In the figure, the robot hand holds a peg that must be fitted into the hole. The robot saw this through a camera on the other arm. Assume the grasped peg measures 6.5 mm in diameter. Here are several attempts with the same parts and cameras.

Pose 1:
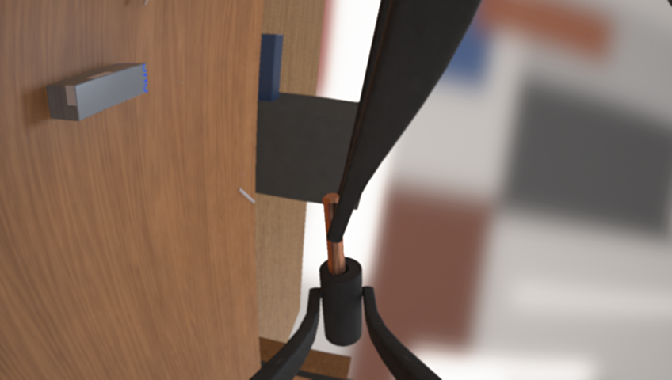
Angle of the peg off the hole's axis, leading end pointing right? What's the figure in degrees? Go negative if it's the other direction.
+1
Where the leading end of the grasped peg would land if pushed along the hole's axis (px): (336, 271)
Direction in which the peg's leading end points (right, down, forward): [0.05, 0.89, 0.45]
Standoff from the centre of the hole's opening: 0.2 mm

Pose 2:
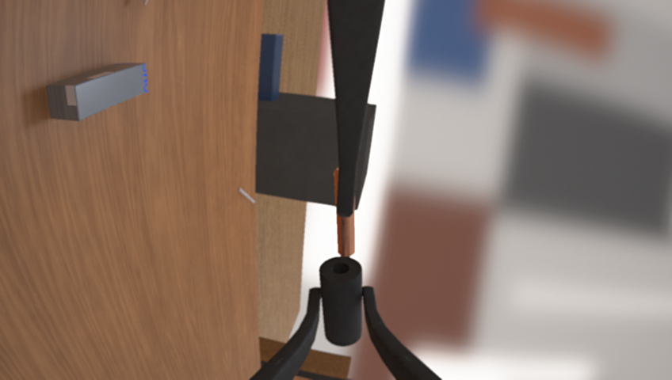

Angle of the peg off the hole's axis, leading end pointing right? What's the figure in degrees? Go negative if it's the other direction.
0
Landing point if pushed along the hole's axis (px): (347, 276)
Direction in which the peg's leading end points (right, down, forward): [0.04, 0.91, 0.41]
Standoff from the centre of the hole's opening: 10.9 mm

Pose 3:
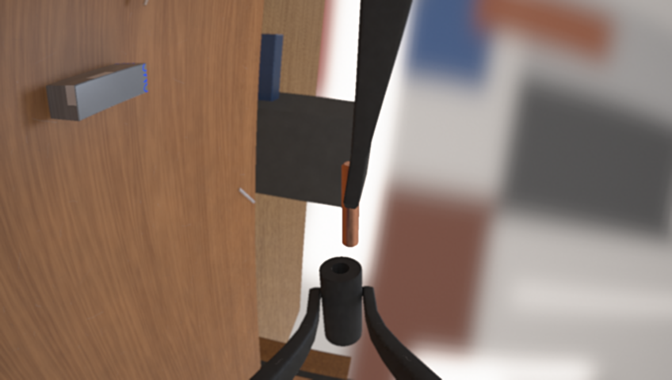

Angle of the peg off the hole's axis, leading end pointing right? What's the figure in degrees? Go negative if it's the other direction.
-2
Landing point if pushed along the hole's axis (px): (350, 264)
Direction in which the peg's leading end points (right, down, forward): [0.01, 0.91, 0.42]
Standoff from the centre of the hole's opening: 9.9 mm

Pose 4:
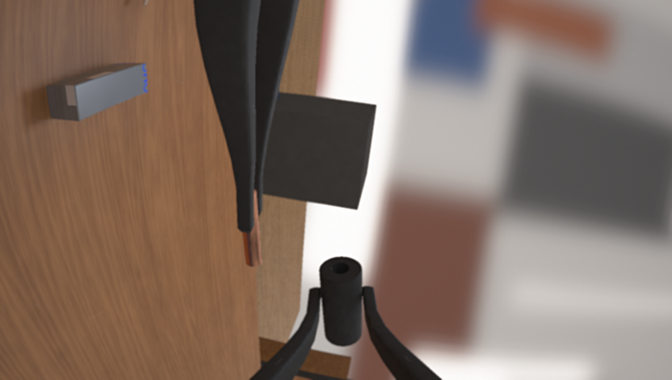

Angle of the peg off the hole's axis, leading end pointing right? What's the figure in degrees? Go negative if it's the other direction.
-5
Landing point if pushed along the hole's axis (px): (254, 267)
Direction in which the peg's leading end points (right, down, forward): [-0.04, 0.91, 0.42]
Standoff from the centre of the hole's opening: 2.1 mm

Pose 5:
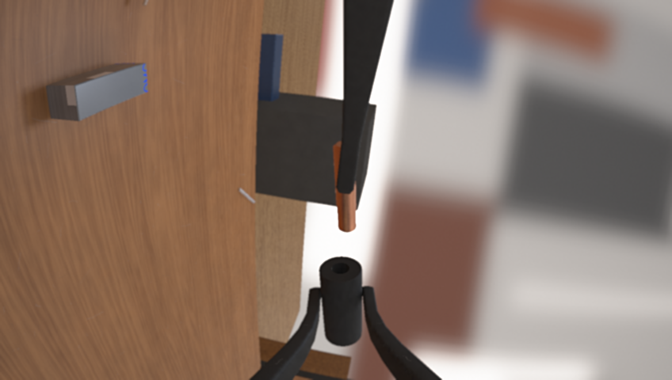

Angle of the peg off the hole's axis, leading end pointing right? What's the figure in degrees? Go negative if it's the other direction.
0
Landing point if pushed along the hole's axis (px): (348, 273)
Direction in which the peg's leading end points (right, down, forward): [0.05, 0.84, 0.53]
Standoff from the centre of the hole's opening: 20.4 mm

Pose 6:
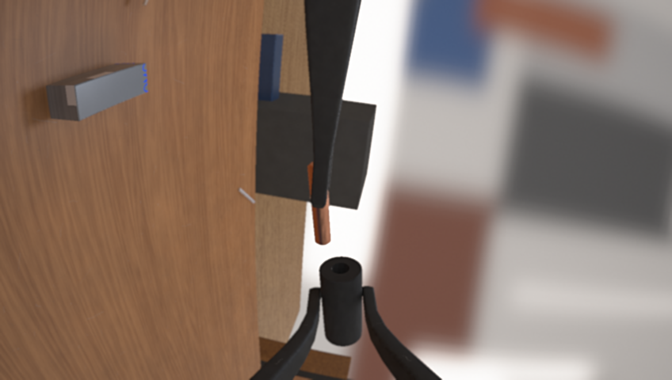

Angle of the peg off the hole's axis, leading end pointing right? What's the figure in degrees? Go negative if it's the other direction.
+1
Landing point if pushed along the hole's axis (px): (324, 262)
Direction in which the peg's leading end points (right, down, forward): [0.05, 0.90, 0.44]
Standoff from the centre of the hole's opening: 9.8 mm

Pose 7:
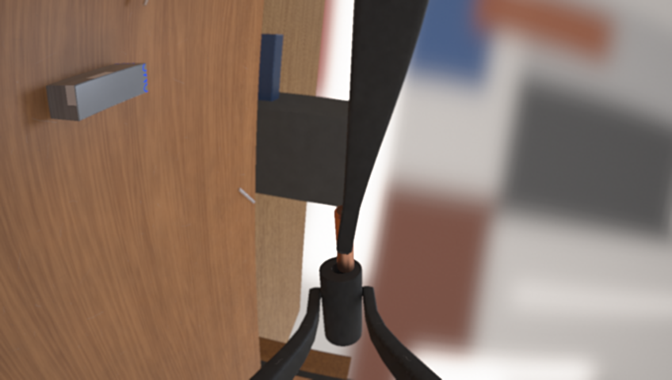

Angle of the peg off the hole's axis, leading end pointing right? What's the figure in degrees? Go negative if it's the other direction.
0
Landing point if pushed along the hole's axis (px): (345, 268)
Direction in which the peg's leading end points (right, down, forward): [0.04, 0.72, 0.69]
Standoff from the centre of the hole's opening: 0.9 mm

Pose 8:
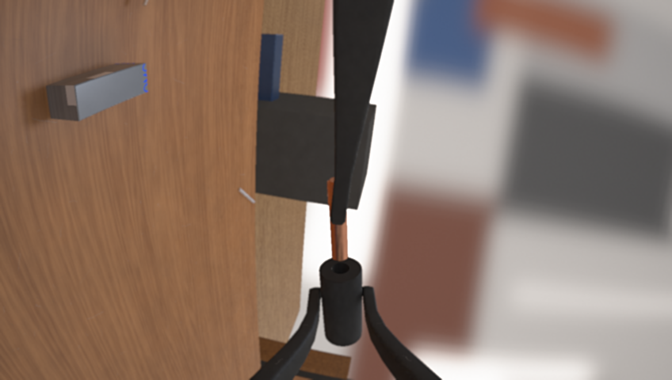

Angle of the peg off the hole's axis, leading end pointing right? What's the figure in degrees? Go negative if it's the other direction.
0
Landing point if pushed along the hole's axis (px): (340, 268)
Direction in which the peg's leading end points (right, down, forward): [0.04, 0.90, 0.44]
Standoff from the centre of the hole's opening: 5.3 mm
